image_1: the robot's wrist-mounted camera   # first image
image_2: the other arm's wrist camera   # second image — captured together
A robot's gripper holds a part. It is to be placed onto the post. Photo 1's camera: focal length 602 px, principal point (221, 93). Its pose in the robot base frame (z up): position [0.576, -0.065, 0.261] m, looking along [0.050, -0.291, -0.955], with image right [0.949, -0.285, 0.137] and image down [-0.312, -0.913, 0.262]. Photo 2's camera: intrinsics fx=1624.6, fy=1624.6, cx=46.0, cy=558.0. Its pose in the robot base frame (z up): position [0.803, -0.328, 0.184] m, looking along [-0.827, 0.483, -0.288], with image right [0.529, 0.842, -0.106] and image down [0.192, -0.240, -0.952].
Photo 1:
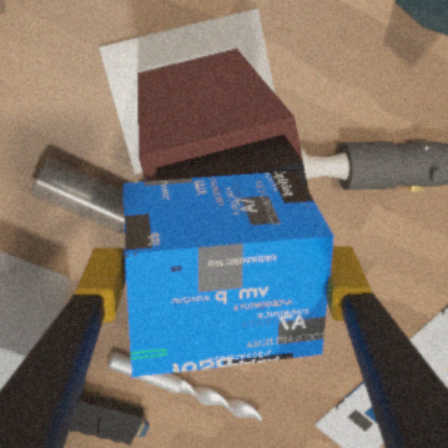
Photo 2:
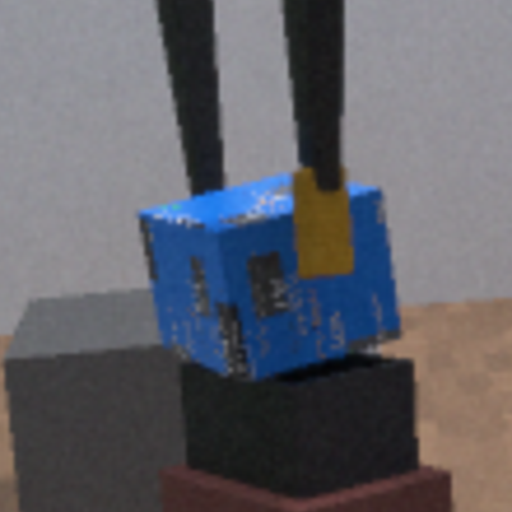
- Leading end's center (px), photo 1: (211, 231)
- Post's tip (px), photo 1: (242, 226)
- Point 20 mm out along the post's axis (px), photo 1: (258, 270)
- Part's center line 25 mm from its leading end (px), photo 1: (229, 303)
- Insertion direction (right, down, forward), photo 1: [-0.14, -0.26, 0.96]
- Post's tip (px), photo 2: (292, 362)
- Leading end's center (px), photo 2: (276, 342)
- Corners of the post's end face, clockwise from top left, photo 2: (178, 364), (291, 340), (414, 360), (293, 386)
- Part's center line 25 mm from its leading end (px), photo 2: (254, 208)
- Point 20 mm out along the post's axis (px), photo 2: (285, 250)
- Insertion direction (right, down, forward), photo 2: [0.11, 0.95, 0.29]
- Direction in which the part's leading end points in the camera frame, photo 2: [0.21, 0.92, 0.34]
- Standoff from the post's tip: 2 mm
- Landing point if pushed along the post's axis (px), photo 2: (277, 355)
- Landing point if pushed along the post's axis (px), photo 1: (210, 227)

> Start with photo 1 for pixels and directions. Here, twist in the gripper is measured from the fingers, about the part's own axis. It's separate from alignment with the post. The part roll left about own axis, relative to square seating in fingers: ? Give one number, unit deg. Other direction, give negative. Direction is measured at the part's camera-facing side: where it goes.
-1

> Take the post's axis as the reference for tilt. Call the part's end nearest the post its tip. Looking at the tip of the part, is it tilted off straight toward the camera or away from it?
Toward

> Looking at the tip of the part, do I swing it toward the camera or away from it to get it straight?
Away

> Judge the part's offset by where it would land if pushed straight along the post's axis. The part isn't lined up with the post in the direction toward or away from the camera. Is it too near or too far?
Too near

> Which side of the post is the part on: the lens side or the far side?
the lens side

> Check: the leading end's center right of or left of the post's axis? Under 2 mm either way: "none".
Left

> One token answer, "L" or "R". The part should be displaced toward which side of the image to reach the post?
R

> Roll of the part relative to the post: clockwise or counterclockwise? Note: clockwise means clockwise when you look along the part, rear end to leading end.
Clockwise

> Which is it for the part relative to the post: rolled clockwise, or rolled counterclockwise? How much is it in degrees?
Clockwise, 12 deg

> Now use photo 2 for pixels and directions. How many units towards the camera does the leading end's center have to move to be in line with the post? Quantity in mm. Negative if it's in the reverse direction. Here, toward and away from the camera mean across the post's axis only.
8

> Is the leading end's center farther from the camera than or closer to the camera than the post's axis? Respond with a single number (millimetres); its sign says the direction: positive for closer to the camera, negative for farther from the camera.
-8

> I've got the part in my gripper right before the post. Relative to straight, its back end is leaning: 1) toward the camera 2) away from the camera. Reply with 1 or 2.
1

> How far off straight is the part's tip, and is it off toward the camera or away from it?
4°, away from the camera
